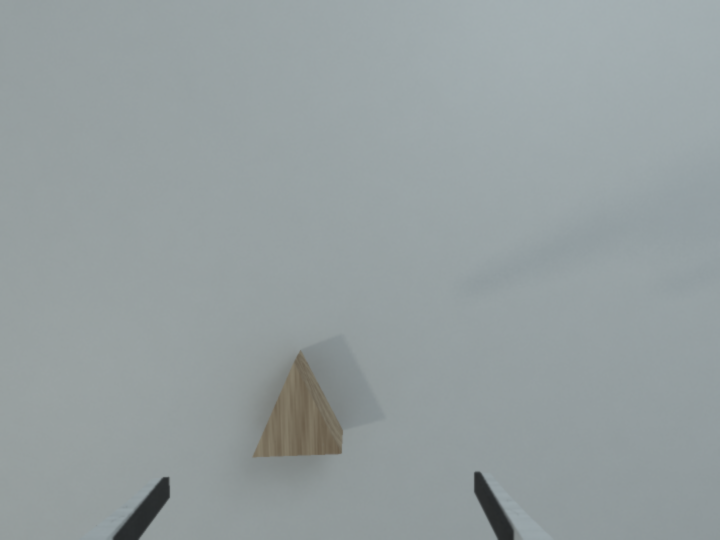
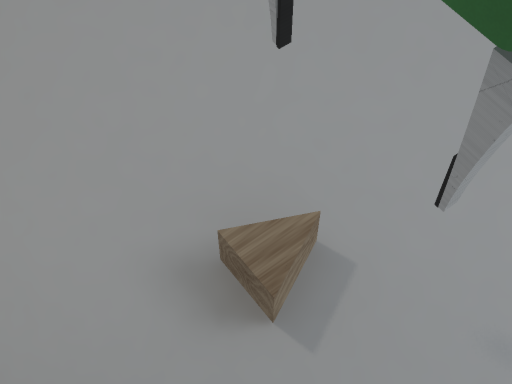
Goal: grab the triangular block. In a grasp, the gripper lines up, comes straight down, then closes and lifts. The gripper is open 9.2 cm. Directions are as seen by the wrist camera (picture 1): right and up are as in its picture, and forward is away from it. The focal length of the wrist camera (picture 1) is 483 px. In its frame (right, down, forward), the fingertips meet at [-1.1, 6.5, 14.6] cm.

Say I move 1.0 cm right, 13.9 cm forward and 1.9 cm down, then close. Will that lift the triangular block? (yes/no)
no

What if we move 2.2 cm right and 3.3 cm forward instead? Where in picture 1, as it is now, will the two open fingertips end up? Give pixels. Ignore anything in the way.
[265, 446] and [513, 442]

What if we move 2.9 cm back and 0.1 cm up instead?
[123, 536] and [501, 530]

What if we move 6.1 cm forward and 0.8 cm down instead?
[226, 442] and [440, 438]

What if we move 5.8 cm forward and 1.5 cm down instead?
[224, 461] and [441, 457]

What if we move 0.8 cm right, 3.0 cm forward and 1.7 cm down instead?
[223, 495] and [475, 490]

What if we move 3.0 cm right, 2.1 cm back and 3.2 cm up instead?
[255, 400] and [609, 395]

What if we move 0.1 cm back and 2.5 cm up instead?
[169, 404] and [474, 399]
